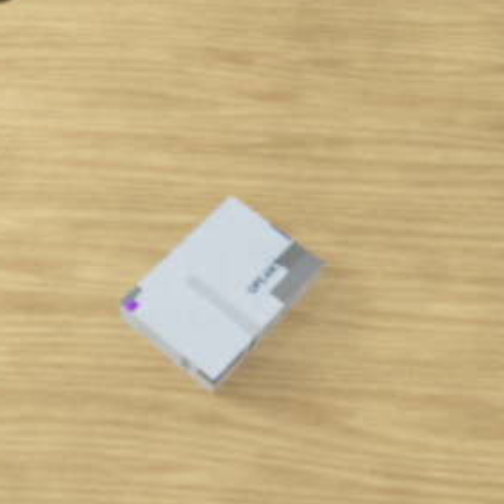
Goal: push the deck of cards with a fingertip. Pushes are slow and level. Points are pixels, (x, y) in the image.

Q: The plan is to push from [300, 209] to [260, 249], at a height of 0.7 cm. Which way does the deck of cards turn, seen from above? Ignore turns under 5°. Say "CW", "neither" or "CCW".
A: neither
